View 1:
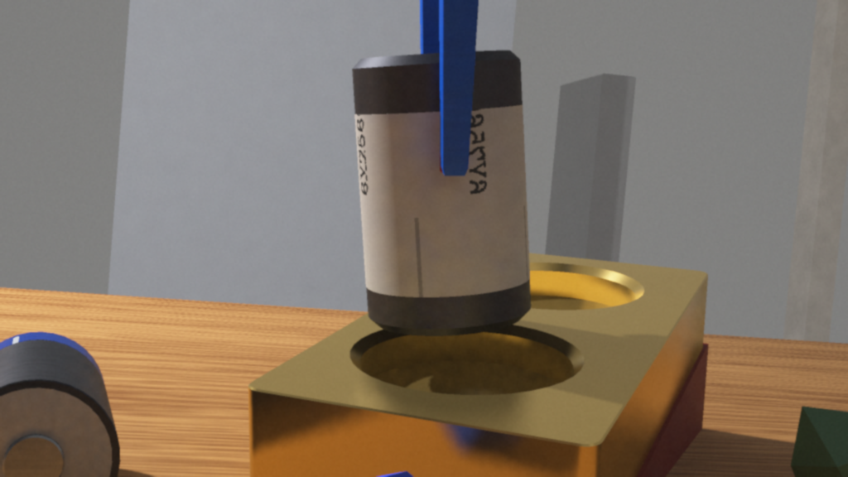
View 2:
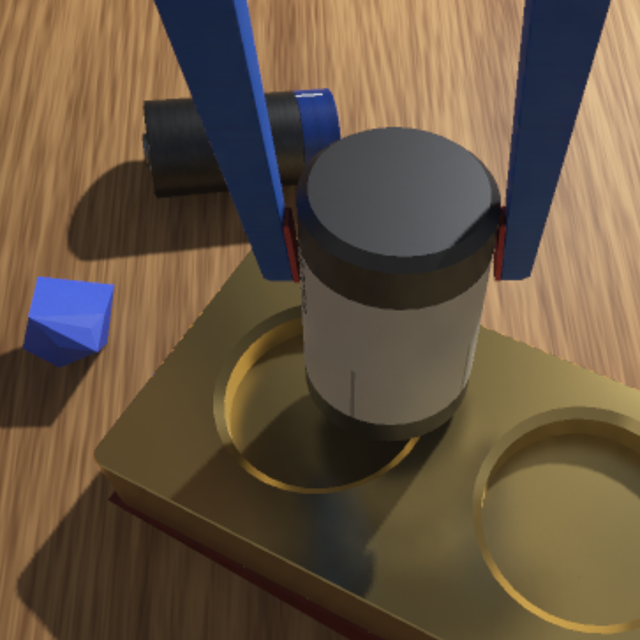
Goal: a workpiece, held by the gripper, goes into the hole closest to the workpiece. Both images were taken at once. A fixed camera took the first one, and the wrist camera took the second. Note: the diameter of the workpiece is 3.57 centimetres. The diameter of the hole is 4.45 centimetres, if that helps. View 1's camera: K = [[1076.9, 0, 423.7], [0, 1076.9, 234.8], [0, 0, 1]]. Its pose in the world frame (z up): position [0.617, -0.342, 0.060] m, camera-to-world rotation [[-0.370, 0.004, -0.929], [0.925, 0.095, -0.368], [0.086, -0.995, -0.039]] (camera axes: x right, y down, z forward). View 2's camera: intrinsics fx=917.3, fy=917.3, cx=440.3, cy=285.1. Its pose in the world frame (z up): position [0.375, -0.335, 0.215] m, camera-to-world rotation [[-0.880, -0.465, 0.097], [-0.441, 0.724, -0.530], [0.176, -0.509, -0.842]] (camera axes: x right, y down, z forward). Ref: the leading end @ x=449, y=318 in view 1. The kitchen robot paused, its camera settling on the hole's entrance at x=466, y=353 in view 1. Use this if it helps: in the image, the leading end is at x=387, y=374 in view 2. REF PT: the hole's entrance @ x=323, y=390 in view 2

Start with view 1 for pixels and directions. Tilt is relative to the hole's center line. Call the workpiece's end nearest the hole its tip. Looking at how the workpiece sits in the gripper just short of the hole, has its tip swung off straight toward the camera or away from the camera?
Its tip has swung 4° toward the camera.
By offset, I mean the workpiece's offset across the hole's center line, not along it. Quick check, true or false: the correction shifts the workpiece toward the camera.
True
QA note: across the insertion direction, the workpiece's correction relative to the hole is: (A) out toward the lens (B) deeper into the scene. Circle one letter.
A
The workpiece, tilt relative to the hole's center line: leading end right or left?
Right
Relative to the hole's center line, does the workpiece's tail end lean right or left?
Left
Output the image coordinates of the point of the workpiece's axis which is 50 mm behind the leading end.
x=437, y=89
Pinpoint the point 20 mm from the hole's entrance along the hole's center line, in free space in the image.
x=468, y=260
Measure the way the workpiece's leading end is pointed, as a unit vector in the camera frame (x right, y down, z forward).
[0.06, 0.99, 0.14]
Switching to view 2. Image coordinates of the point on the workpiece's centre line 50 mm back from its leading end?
x=398, y=216
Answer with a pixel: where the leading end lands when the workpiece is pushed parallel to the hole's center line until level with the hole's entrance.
x=388, y=382
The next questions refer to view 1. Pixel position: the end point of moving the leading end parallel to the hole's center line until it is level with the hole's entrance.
x=449, y=333
